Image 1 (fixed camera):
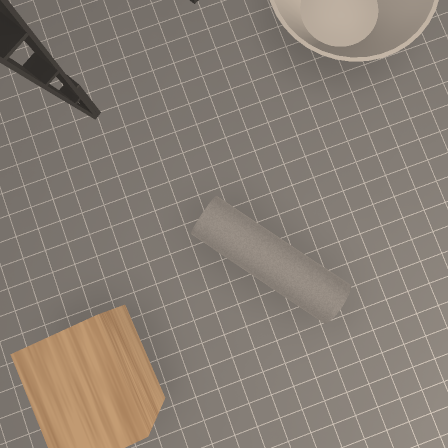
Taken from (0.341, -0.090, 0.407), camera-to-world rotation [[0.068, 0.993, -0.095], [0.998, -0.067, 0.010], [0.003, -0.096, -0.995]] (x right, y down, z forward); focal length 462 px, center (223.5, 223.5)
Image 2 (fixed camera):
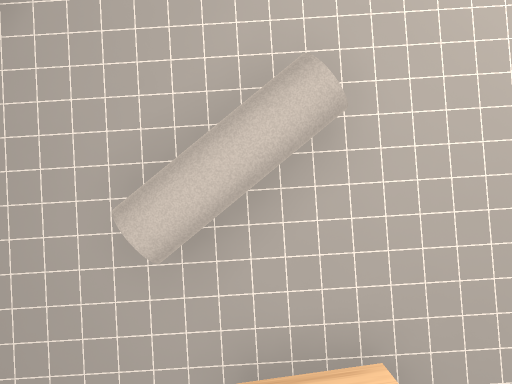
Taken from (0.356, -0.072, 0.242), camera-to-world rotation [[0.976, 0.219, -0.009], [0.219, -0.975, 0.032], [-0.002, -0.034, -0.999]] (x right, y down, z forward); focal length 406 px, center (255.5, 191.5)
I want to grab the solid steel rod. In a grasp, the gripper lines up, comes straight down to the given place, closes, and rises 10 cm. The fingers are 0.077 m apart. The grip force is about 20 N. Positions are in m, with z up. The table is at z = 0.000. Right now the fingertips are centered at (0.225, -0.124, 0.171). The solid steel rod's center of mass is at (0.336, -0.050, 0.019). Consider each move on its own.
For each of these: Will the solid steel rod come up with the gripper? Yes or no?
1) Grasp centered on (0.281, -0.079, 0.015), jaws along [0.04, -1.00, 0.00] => No
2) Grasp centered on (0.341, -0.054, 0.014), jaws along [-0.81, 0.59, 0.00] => Yes
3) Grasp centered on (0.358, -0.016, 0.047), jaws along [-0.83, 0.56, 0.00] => No
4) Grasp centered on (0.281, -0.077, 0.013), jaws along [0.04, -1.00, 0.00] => No
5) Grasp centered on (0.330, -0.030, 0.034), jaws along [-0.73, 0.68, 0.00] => No
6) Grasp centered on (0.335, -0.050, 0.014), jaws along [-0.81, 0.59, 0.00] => Yes
